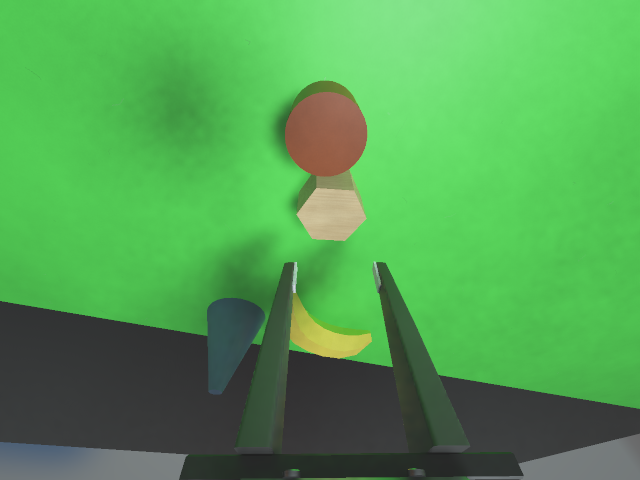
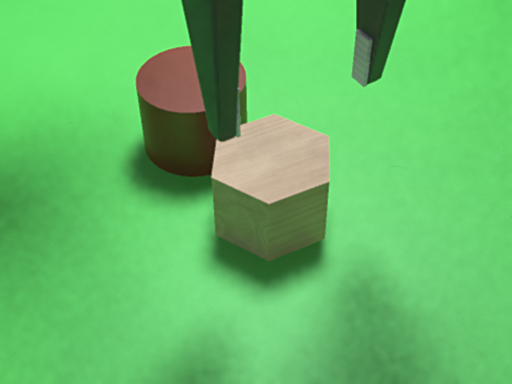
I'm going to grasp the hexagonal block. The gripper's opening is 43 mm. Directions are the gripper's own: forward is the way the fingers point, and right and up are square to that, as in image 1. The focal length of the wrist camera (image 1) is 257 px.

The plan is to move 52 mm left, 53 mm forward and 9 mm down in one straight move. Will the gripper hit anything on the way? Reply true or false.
true

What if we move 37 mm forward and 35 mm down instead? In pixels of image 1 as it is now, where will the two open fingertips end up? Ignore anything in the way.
(302, 263) and (358, 263)

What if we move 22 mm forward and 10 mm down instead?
(299, 252) and (365, 252)

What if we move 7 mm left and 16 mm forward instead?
(287, 247) and (356, 247)

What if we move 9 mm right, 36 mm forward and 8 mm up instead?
(313, 217) and (378, 217)

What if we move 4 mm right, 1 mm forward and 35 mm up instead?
(302, 212) and (390, 212)

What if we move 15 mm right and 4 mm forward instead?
(323, 260) and (397, 260)
